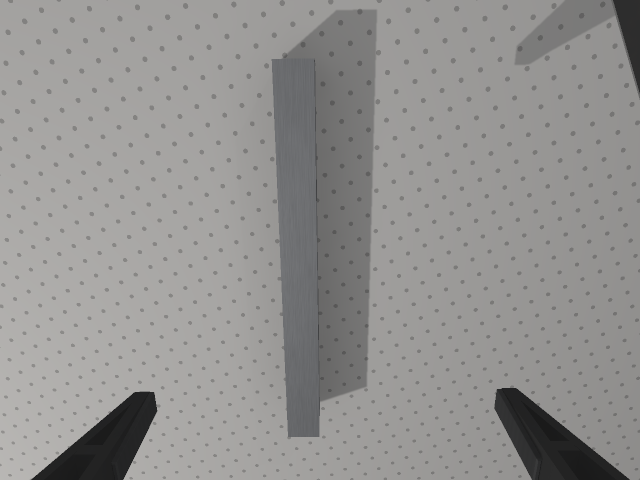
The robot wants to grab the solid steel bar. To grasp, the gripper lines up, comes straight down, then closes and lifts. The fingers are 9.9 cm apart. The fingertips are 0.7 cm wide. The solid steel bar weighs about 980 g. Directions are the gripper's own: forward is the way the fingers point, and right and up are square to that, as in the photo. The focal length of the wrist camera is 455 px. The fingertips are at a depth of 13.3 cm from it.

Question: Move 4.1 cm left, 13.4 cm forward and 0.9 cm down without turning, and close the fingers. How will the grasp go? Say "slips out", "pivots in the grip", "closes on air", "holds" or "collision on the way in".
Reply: holds
